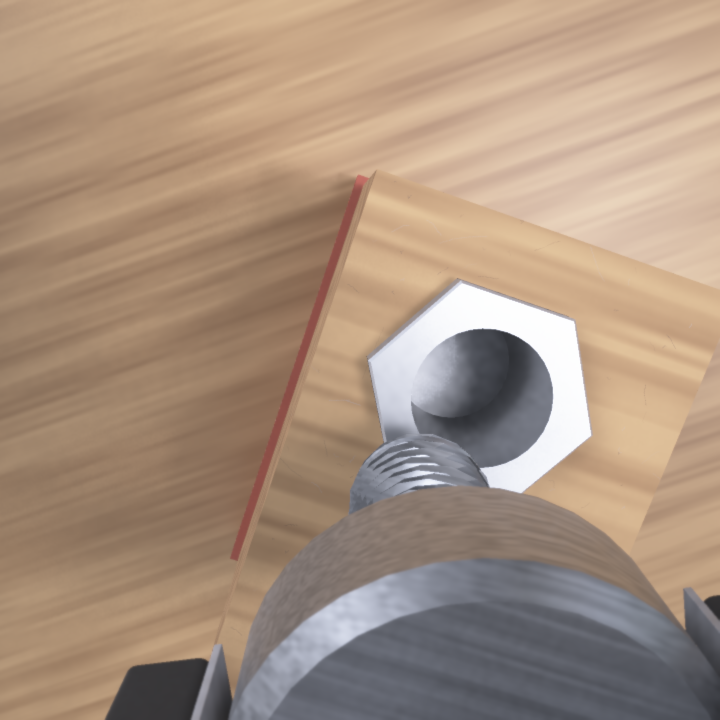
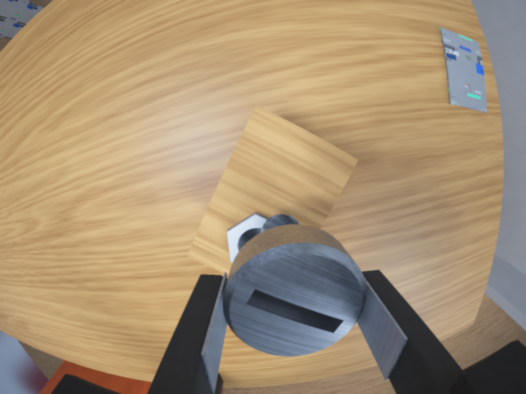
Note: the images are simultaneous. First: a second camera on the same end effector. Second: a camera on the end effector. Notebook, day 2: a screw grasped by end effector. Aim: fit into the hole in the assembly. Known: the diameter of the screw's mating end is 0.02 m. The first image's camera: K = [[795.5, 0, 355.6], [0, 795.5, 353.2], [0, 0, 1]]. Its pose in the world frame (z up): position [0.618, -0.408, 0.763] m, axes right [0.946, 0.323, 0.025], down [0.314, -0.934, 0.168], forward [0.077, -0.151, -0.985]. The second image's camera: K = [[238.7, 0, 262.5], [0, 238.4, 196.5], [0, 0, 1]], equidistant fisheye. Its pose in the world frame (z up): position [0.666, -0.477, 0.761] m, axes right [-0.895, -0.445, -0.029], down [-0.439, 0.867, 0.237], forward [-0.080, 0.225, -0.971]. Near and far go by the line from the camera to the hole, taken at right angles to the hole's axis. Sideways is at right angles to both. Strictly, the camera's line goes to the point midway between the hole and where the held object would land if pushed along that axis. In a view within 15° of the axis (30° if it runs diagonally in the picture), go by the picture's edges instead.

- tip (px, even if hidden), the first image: x=419, y=497
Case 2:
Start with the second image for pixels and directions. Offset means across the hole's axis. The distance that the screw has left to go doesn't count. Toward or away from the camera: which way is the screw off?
Toward the camera
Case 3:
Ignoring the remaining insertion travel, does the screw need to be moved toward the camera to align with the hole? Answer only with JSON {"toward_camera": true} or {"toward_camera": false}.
{"toward_camera": false}
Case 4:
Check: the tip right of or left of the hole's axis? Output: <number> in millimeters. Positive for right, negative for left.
11.6
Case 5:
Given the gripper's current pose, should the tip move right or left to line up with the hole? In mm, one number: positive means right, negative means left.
-11.6
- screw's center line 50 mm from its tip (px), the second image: x=293, y=293
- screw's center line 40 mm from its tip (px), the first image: x=452, y=663
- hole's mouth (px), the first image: x=482, y=399
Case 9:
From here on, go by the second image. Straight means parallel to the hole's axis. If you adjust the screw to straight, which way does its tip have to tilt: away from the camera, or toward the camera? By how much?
Toward the camera, 2 degrees
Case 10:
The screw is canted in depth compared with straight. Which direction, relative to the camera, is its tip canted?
Away from the camera
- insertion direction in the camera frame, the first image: [-0.02, -0.17, 0.99]
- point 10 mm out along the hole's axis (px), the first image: x=495, y=415
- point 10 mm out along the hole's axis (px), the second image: x=256, y=255
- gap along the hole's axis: 7.7 mm
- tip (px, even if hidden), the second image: x=281, y=232
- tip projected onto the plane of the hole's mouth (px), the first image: x=413, y=480
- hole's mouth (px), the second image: x=257, y=246
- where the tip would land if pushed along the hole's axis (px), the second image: x=280, y=227
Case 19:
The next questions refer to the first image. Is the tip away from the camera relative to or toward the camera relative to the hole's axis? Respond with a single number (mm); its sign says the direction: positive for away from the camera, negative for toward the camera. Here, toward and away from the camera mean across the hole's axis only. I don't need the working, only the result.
6.6
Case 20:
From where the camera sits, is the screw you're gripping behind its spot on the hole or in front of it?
Behind
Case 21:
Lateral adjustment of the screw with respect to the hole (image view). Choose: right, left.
Right
